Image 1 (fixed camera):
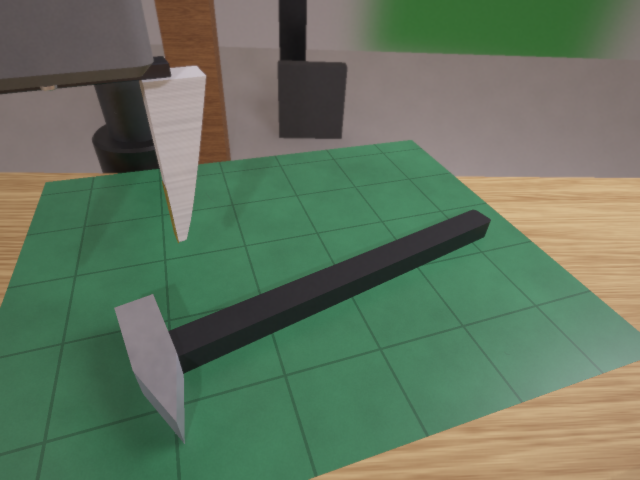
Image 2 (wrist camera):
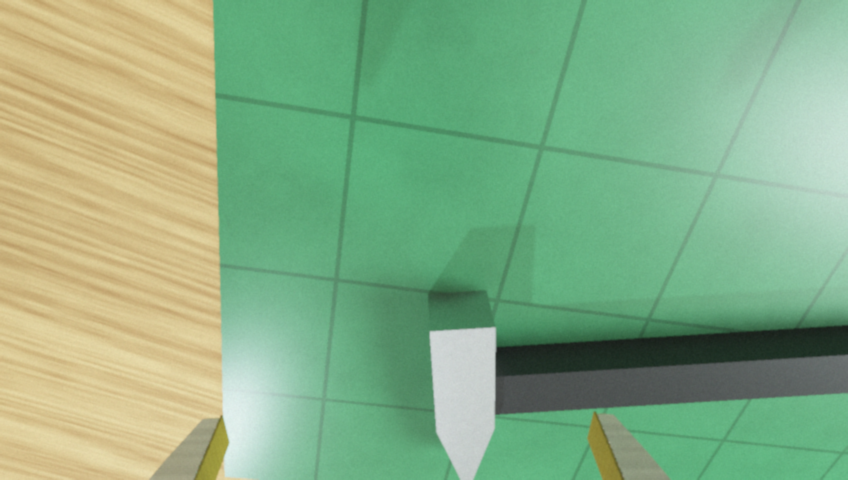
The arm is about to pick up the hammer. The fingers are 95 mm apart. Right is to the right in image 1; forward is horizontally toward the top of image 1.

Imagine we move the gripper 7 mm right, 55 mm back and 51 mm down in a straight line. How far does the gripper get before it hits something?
About 63 mm
